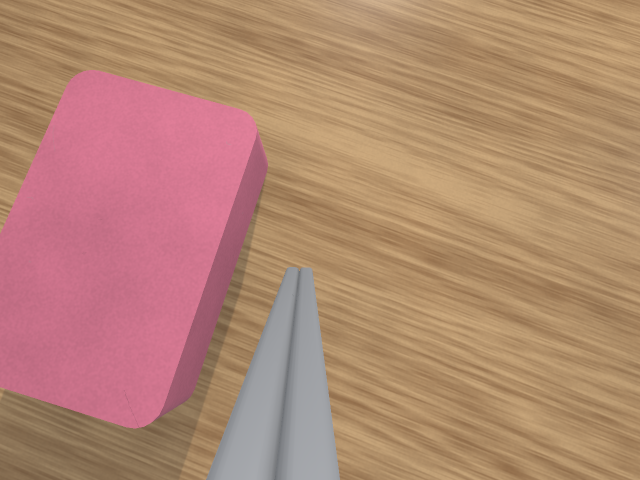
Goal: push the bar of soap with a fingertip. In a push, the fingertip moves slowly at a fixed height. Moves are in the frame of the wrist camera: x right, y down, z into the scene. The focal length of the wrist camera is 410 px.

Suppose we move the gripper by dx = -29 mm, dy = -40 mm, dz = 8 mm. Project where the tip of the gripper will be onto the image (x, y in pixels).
[193, 135]

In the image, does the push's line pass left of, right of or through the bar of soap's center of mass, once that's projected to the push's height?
Right of it

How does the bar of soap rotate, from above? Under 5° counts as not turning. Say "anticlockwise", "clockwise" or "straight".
anticlockwise

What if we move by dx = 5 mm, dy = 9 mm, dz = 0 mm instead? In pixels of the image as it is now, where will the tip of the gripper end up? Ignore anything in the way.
[320, 319]

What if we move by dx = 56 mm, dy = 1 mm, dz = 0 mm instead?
[520, 287]
